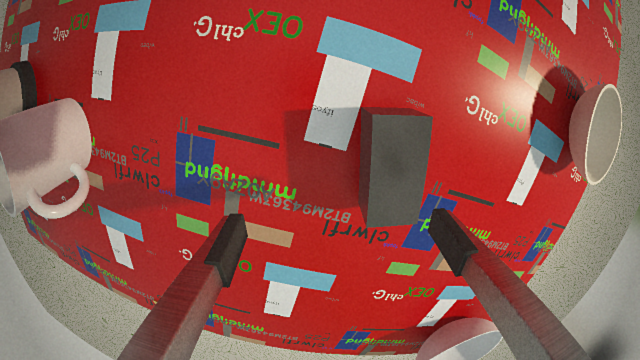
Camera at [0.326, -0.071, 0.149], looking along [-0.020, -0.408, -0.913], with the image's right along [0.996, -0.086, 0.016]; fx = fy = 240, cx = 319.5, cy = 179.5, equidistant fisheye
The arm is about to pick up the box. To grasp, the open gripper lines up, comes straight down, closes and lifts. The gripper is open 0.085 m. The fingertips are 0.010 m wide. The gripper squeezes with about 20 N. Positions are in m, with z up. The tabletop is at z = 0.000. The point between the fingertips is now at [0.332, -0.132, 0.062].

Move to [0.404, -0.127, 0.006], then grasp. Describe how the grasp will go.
A finger hits the box on the way in.
